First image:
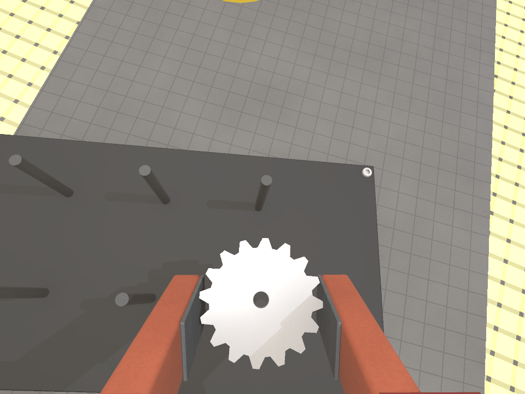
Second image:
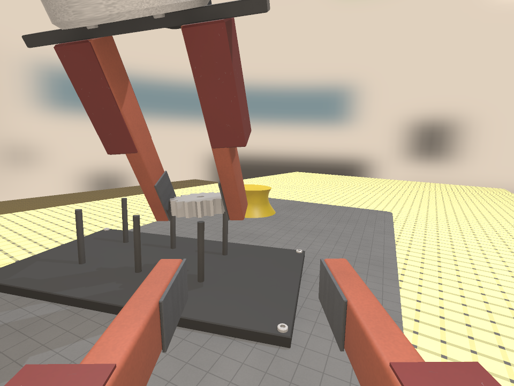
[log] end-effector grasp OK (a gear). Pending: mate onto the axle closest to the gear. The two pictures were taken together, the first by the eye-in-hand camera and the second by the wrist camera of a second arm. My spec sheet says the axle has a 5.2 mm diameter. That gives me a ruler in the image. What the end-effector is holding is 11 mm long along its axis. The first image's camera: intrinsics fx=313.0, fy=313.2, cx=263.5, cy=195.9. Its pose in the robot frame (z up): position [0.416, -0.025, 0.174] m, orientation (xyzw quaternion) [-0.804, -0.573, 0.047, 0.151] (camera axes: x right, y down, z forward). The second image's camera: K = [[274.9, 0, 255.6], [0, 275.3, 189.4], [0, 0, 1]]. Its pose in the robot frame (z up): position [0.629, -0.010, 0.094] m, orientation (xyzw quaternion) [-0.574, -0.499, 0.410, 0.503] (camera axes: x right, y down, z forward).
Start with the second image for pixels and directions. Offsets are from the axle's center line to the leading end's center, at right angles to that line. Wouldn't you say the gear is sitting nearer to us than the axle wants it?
No
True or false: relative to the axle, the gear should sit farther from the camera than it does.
False
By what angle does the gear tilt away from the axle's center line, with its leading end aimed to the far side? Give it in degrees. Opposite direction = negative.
-1.9
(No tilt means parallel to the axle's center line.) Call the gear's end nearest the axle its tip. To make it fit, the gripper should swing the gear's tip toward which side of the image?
Left
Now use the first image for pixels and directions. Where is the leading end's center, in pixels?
(261, 299)
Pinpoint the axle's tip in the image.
(260, 306)
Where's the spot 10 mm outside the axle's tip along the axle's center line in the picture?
(262, 307)
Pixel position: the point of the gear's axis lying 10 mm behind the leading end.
(261, 299)
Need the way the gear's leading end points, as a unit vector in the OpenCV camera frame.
[-0.01, 0.30, 0.95]
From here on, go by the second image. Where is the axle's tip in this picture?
(200, 221)
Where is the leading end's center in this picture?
(201, 210)
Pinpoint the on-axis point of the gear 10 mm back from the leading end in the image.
(200, 197)
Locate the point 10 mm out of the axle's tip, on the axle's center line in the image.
(200, 208)
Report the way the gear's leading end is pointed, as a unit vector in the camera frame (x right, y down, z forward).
[0.06, 0.99, 0.14]
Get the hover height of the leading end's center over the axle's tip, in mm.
7.7 mm
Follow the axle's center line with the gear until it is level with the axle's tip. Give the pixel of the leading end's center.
(201, 220)
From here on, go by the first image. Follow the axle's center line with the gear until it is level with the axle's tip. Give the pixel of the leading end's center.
(259, 299)
